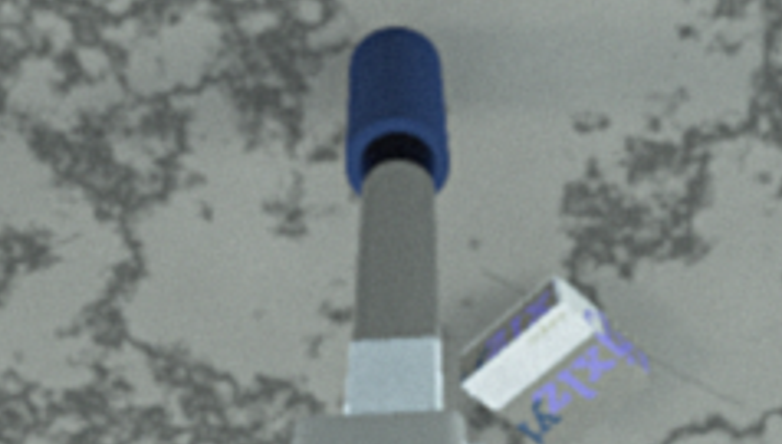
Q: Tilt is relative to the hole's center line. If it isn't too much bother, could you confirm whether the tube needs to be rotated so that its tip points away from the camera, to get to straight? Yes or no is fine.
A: No
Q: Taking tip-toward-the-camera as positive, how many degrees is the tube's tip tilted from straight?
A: -2 degrees
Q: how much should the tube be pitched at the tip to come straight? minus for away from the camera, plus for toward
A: +2°
